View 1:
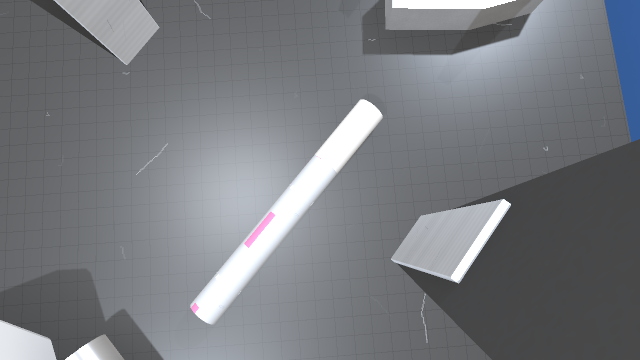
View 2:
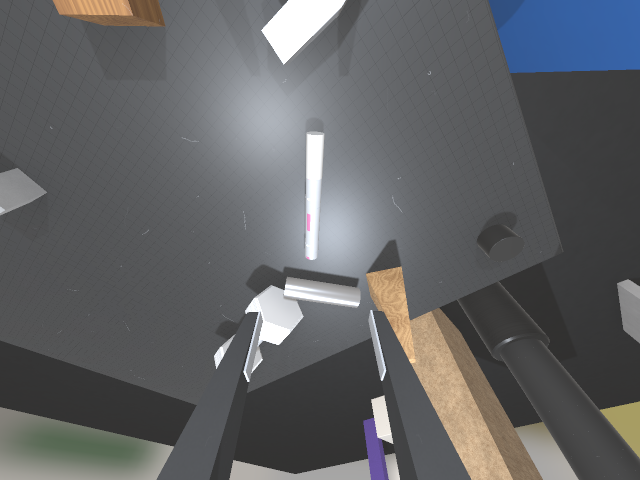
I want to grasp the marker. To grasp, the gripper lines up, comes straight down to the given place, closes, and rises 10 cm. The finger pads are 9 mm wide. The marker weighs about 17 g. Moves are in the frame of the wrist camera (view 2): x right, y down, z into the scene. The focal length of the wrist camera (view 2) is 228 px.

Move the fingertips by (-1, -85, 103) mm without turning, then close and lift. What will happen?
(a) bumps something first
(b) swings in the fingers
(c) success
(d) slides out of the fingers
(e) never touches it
e
